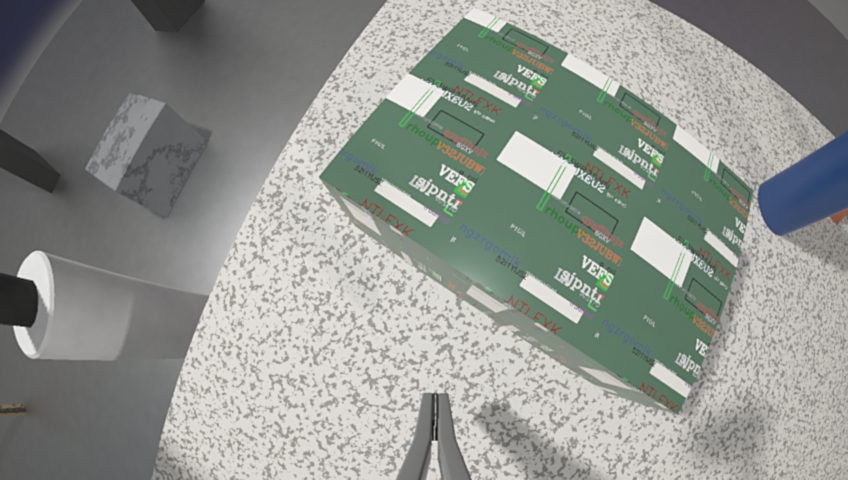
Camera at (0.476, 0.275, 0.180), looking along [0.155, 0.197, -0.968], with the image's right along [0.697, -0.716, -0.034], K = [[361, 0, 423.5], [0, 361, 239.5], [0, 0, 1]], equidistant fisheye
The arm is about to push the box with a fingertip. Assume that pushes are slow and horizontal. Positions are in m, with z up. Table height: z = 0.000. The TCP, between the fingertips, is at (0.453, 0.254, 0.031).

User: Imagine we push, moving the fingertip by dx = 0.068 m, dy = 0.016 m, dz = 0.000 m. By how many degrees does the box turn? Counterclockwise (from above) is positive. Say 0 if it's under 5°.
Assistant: 0

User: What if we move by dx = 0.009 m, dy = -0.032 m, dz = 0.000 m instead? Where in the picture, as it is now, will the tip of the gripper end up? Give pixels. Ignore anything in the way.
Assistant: (506, 438)
